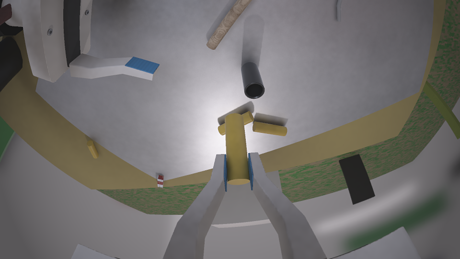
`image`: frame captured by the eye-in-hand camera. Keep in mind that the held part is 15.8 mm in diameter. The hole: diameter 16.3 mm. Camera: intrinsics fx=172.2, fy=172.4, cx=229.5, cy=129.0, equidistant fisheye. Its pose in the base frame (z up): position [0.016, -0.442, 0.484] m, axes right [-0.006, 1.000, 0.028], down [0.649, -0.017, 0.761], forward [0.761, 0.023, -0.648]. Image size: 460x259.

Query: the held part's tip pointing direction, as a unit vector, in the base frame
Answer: [-0.13, -0.02, -0.99]

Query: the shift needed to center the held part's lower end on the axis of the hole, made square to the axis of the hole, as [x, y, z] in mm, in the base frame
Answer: [-2.7, 22.0, 0.0]

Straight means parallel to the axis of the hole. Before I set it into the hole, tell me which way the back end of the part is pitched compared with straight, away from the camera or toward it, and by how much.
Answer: Away from the camera by 8°

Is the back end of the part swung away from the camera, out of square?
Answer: Yes

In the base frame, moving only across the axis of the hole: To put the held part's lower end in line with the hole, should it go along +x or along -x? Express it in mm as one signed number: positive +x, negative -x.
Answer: -2.7

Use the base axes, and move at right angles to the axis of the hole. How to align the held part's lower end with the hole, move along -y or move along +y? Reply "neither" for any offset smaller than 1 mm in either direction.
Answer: +y
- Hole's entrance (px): (254, 91)
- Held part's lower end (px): (234, 119)
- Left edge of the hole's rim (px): (246, 92)
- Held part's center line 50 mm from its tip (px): (238, 176)
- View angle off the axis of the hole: 38°
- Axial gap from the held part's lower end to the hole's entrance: 35.5 mm
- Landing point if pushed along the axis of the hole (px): (232, 93)
